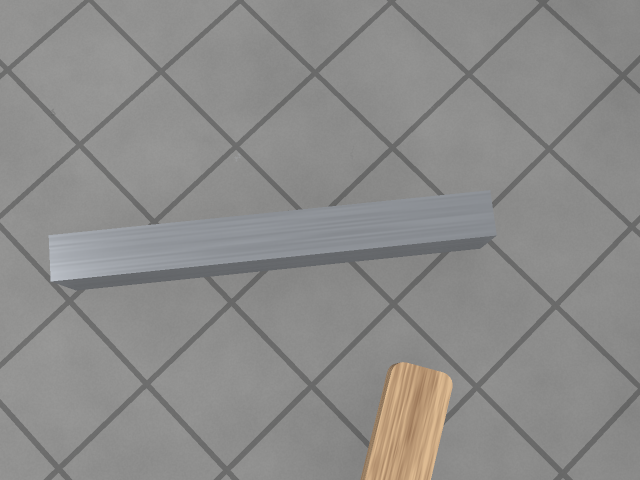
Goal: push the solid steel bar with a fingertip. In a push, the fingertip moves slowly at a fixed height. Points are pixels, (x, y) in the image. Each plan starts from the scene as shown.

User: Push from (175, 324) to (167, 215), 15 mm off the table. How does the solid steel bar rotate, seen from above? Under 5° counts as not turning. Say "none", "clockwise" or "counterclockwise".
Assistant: clockwise

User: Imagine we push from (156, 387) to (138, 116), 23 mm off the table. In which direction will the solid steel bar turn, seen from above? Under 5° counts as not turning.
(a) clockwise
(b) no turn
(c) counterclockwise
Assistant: a

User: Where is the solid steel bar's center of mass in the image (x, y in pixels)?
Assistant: (275, 242)

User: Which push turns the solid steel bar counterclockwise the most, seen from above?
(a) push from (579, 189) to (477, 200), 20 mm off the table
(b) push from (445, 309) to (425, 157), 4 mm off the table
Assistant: (b)

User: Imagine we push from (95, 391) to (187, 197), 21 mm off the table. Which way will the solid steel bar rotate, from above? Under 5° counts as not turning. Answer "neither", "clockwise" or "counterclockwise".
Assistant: clockwise
